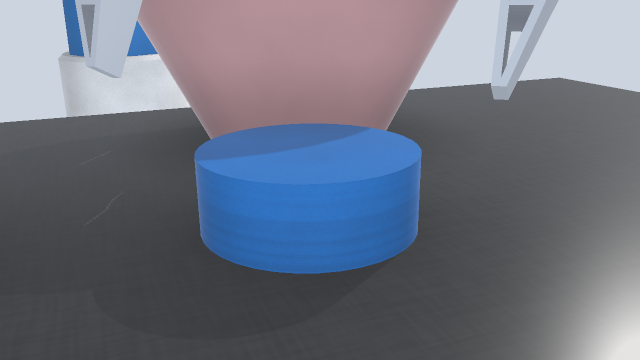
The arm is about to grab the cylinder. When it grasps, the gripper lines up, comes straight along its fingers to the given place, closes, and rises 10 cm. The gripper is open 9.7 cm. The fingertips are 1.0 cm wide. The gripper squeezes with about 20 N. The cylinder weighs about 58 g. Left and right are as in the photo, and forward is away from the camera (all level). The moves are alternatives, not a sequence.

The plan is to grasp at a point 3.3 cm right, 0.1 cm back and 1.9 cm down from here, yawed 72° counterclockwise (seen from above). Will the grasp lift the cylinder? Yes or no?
No

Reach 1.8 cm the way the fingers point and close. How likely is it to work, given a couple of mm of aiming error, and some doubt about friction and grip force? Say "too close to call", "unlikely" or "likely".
unlikely

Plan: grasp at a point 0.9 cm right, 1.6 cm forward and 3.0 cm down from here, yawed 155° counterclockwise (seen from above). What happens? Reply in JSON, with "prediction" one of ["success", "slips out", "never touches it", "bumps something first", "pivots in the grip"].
{"prediction": "success"}
